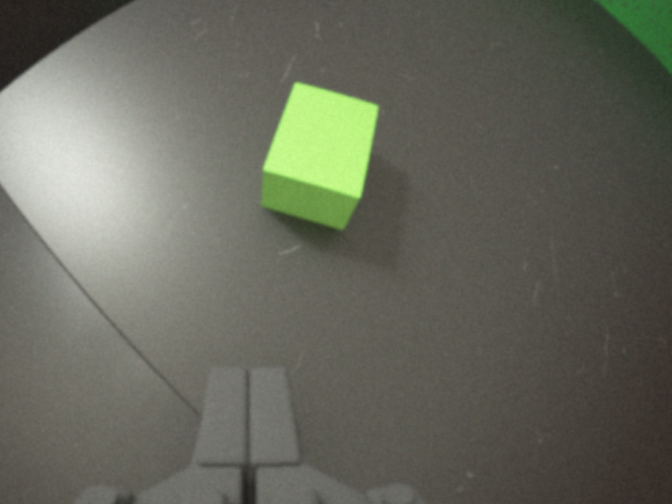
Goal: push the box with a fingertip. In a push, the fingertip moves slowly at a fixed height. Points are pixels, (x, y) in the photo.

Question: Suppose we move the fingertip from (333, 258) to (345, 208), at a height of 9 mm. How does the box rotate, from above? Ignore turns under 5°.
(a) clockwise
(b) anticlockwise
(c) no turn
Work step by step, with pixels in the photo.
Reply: In the photo, it goes mostly up.
The center of mass is at (320, 154). Projected to the push's height, it's at (317, 164).
The push's line passes right of the center of mass.
Pushing up, right of the center of mass, turns it counterclockwise.
Answer: b
